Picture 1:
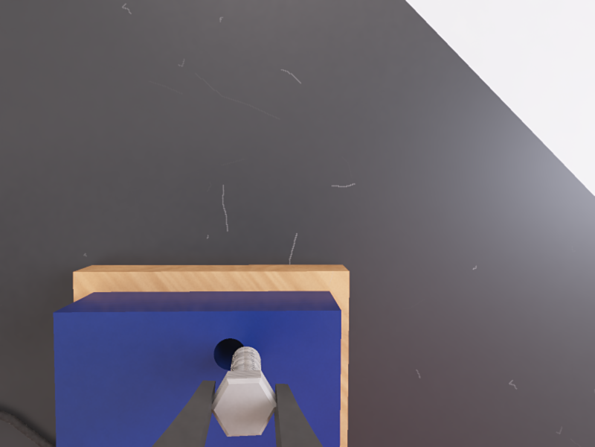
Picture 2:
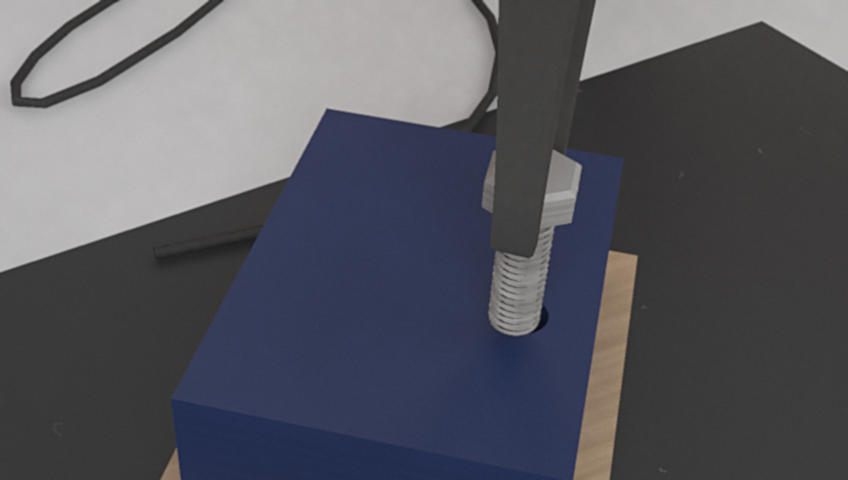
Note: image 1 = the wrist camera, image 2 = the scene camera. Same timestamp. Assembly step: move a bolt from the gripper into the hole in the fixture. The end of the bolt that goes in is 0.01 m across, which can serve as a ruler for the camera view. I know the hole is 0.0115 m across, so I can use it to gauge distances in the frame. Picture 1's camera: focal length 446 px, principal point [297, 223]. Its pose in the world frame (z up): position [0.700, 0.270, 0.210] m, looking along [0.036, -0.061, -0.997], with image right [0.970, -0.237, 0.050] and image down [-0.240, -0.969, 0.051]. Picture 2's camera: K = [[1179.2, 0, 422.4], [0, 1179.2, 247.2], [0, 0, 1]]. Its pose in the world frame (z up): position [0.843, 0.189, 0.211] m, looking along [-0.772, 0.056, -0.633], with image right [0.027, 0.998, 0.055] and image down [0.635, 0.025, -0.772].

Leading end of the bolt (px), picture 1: [246, 360]
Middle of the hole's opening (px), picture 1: [229, 354]
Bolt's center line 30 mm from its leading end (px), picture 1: [244, 398]
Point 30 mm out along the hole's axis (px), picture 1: [219, 390]
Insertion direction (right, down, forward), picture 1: [-0.05, -0.05, 1.00]
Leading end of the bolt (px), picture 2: [513, 318]
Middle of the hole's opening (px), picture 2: [519, 313]
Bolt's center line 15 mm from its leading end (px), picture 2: [521, 260]
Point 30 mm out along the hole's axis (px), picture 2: [537, 192]
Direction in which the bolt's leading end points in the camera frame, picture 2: [-0.05, 0.74, 0.67]
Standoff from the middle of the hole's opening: 4.0 mm
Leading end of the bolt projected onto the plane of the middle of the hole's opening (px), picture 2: [511, 333]
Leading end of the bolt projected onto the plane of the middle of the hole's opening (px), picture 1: [247, 356]
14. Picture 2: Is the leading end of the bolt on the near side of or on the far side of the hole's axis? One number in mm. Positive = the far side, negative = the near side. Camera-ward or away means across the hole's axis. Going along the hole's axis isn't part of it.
-6.0
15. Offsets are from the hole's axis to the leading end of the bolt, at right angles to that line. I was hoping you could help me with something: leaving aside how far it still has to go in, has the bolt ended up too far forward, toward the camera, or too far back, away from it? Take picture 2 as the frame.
forward
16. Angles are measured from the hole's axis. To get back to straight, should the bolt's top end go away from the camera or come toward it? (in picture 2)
Away
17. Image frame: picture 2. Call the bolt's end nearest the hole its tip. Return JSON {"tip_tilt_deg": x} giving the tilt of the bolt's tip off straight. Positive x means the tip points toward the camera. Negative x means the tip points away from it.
{"tip_tilt_deg": -2.7}
